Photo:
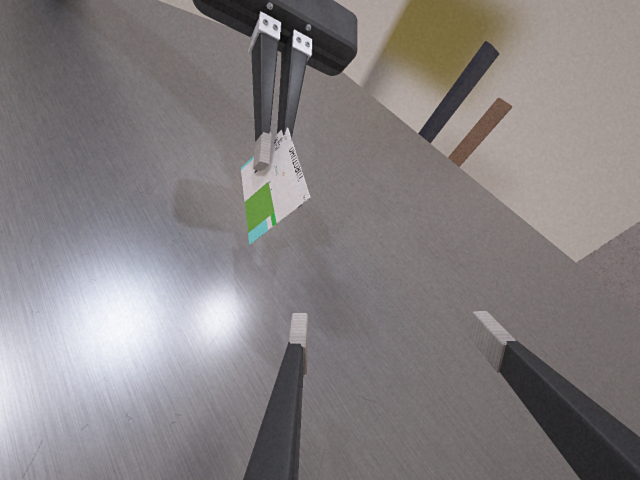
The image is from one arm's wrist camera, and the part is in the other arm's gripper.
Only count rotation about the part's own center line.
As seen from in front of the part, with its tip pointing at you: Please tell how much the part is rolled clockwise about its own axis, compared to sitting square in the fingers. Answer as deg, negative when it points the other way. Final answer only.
24
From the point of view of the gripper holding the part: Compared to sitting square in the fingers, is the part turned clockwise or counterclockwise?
Counterclockwise
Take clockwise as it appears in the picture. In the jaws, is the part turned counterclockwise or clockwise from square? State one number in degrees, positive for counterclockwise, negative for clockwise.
-24
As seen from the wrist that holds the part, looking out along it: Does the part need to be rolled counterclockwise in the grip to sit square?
No
